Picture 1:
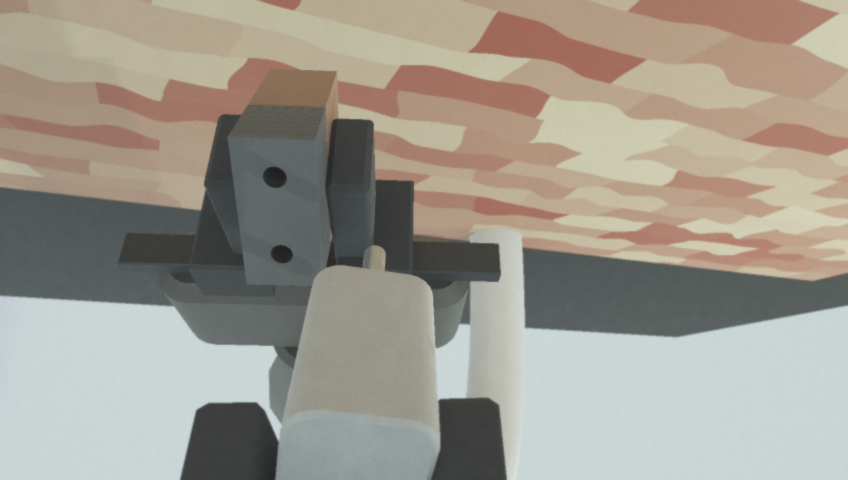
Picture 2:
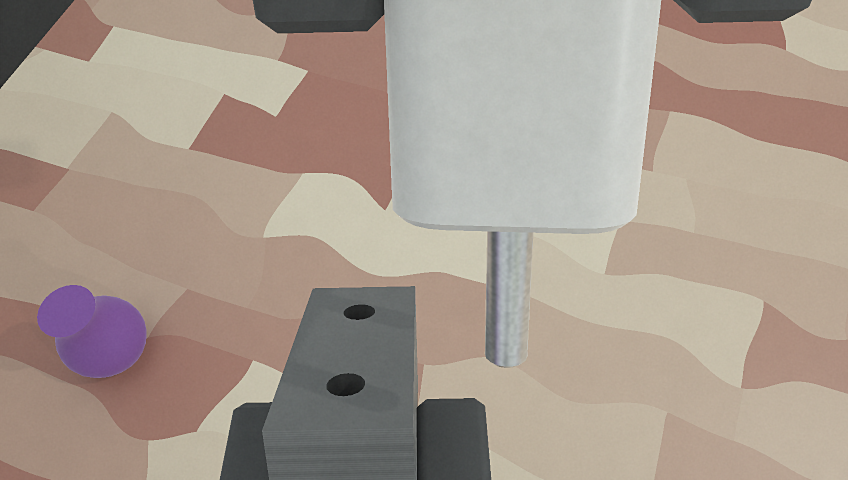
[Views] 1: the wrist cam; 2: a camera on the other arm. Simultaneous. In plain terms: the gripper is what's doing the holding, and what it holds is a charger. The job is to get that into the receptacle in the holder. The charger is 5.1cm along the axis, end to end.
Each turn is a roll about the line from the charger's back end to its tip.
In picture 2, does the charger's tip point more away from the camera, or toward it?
Away
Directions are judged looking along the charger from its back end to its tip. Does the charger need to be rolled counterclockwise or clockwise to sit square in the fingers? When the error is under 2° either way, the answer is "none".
Counterclockwise
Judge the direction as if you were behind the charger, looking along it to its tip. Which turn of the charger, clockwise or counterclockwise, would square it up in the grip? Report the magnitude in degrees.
11° counterclockwise
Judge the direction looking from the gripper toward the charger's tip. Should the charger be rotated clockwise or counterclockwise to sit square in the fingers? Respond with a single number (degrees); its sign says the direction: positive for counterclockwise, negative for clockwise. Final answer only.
11
